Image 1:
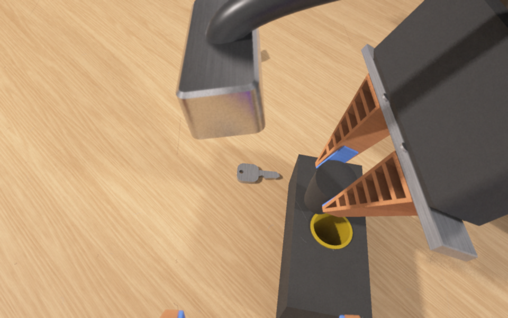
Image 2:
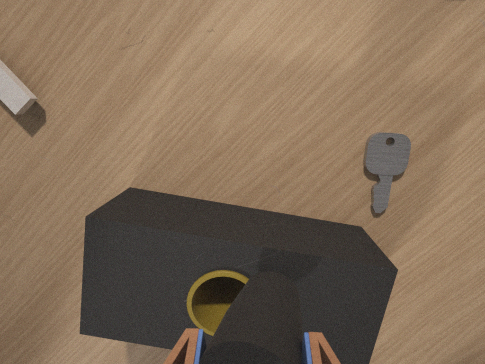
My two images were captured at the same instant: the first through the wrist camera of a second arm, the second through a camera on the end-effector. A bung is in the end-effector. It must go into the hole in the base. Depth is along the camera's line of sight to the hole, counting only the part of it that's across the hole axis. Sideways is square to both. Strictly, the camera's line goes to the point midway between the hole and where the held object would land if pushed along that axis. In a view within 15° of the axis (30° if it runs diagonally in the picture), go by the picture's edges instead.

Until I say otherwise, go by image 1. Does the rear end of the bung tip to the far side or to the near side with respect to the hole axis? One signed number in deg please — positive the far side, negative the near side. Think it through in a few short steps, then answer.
Tip at (318, 200)
30 mm back along its center line: (332, 184)
If it were straight, that would be at (330, 176)
The difference has a component of 6.1 px to the near side
At about 1.24 px/mm, that's 6.1 / 1.24 = 4.9 mm
Its rear end leans asin(4.9 / 30) = 9° that way, so its tip points to the far side
So: -9
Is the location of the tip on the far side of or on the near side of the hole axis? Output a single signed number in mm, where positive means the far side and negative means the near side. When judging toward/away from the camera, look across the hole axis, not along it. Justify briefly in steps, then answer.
Image 1: tip at (318, 200), hole at (331, 228)
Image 2: tip at (271, 296), hole at (224, 306)
Let g be the gap along the axis, d the offset away from image 1's camera, and s the offset to the right in image 1
s ≈ -16.8 mm
In image 1 it looks 11.1 mm out along the axis: 0.53 g + 0.84 d + 0.05 s = 11.1
In image 2 it looks 16.2 mm across the axis (right is positive): 0.91 d - 0.41 s = 16.2
Solving: g = 6.3 mm, d = 10.2 mm
So: 10.2
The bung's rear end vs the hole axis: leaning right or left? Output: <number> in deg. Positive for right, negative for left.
7
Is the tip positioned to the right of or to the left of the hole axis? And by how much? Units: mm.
Left, 16.8 mm
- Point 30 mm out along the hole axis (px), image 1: (345, 206)
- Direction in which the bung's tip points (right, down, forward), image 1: [-0.12, 0.45, 0.89]
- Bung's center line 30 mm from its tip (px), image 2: (253, 360)
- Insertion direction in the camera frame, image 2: [0.04, -0.23, 0.97]
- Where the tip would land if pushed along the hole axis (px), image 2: (270, 287)
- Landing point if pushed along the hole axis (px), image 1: (316, 204)
